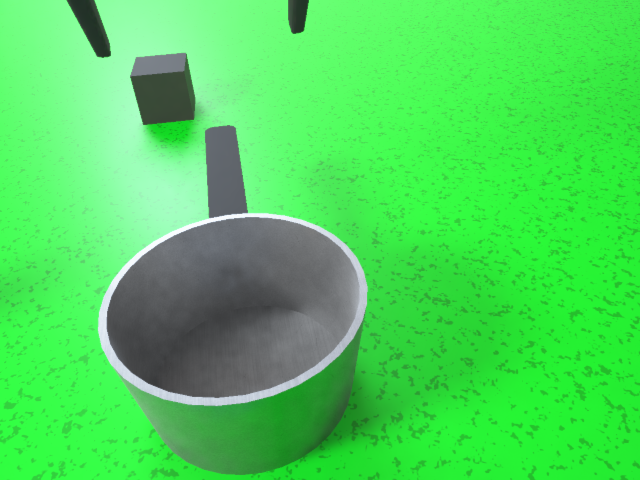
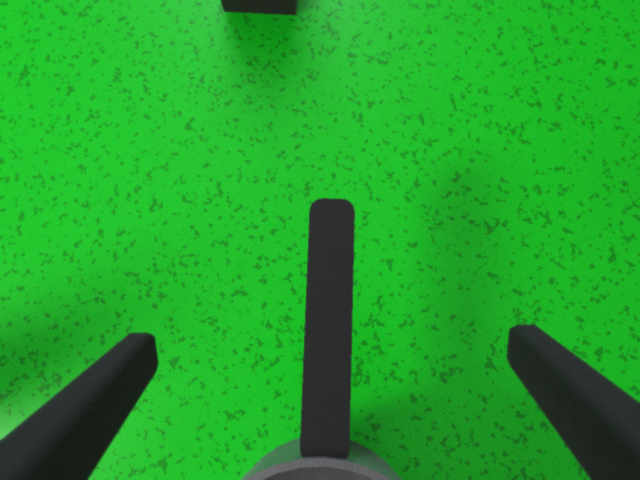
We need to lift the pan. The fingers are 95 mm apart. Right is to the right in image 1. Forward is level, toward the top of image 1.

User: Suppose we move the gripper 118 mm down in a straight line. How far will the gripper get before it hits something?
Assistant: All the way
